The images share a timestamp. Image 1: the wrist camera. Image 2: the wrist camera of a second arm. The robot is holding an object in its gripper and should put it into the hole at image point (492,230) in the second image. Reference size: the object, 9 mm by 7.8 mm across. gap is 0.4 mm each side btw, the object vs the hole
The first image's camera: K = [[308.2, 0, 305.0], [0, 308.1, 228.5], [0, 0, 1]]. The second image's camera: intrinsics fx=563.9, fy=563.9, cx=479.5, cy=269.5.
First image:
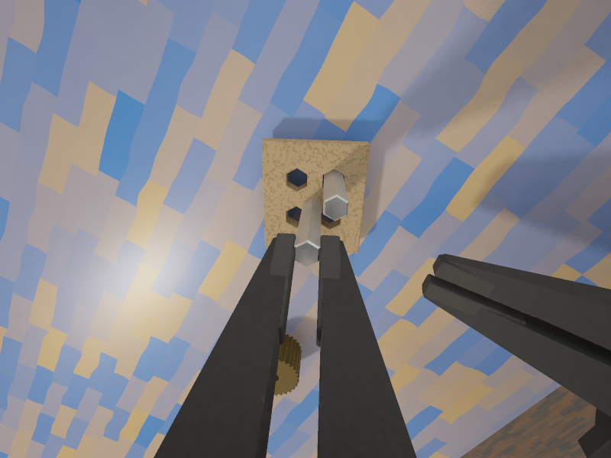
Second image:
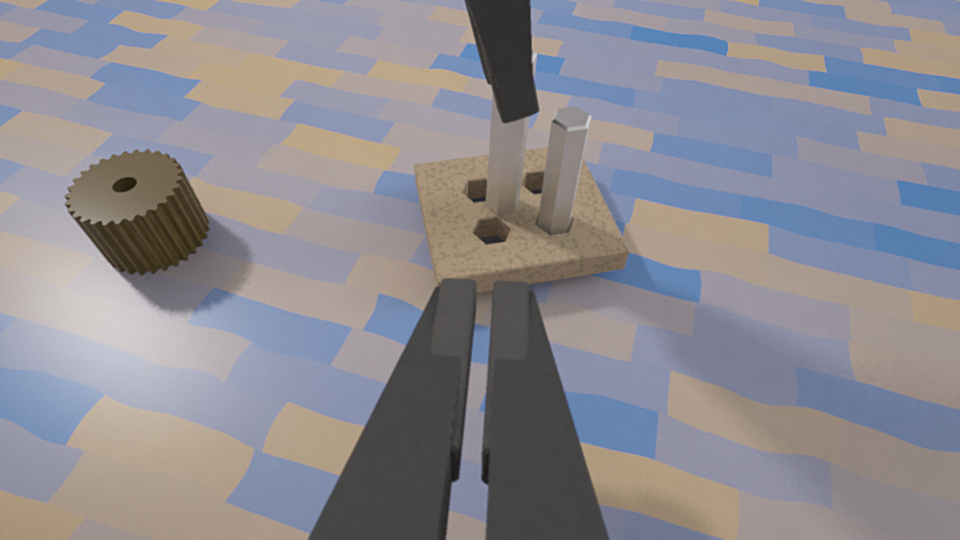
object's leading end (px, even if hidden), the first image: [312, 208]
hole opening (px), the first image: [330, 218]
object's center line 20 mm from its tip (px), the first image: [310, 225]
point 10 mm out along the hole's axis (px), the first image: [331, 228]
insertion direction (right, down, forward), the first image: [0.06, -0.40, 0.91]
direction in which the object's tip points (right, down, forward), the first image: [0.06, -0.38, 0.92]
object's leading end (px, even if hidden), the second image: [502, 204]
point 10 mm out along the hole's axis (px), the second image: [493, 201]
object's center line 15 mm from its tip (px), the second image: [506, 160]
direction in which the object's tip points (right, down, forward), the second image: [-0.04, 0.63, 0.78]
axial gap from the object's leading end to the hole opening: 0 mm
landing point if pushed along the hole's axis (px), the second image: [502, 204]
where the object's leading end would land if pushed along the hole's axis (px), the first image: [312, 208]

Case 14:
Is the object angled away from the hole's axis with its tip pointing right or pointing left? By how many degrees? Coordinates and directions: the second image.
1° left

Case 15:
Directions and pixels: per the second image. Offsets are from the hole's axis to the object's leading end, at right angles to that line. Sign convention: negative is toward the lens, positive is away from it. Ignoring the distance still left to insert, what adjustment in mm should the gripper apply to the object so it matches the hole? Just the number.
-9
